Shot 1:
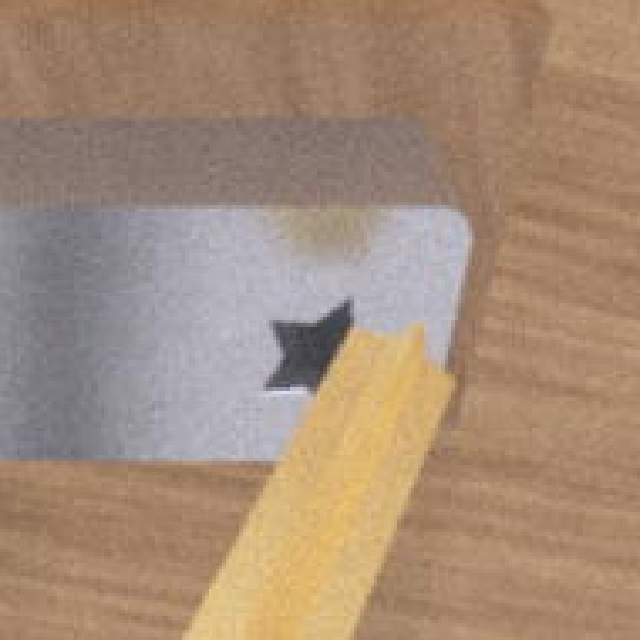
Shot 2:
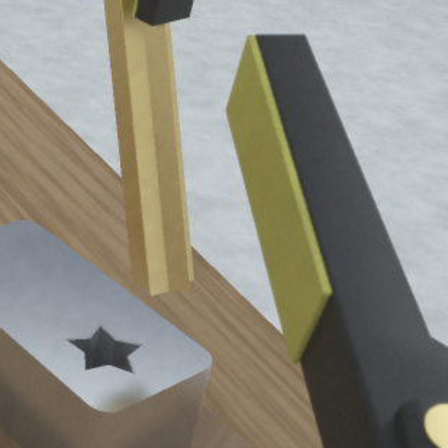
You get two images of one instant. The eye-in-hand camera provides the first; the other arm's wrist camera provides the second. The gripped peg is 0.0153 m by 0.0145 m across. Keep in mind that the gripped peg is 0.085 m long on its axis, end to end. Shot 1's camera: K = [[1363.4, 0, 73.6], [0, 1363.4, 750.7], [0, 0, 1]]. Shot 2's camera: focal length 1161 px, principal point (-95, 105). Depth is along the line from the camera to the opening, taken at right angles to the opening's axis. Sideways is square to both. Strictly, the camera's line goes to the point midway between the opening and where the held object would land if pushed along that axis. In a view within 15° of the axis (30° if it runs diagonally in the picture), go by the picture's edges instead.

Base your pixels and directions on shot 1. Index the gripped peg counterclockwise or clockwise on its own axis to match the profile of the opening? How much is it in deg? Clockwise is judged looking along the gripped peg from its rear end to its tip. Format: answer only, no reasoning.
0°
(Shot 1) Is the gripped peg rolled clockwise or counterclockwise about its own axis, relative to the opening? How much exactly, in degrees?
0°
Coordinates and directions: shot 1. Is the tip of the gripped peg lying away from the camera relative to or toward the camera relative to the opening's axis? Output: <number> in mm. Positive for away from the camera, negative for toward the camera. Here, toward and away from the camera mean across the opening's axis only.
-8
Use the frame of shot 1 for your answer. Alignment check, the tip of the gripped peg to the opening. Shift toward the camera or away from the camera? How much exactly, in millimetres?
8 mm away
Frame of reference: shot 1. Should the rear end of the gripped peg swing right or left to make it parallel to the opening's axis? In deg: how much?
20° right
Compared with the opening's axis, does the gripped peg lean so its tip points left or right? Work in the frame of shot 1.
right
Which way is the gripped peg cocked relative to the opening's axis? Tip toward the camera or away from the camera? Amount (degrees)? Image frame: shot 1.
10° away
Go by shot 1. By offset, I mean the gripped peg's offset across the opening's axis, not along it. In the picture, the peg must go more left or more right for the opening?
More left
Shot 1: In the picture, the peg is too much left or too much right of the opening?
Too much right
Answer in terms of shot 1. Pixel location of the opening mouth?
(321, 358)
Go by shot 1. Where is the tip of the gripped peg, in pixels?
(395, 368)
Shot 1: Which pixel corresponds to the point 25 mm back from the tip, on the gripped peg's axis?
(348, 467)
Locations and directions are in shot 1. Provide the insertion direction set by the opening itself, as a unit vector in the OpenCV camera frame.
[0.00, -0.73, 0.68]
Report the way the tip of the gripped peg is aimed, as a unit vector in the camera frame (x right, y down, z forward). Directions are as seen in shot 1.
[0.38, -0.66, 0.65]
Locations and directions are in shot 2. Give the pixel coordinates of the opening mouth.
(105, 349)
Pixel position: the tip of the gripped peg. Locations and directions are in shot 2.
(165, 285)
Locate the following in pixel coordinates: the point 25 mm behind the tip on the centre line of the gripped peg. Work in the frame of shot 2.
(155, 187)
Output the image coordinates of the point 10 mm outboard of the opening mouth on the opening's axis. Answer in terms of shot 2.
(111, 318)
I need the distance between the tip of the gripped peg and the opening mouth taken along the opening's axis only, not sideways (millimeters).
20
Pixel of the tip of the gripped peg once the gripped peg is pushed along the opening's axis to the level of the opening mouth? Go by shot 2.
(151, 349)
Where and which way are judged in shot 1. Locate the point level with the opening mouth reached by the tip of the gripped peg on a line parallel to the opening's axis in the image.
(372, 293)
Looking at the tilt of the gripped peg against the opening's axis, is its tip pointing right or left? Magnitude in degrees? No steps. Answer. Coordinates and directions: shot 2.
16° right
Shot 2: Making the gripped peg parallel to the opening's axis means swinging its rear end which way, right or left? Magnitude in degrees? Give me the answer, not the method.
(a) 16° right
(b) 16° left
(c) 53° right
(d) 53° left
a
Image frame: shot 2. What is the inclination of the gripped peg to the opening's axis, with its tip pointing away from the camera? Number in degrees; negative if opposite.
-15
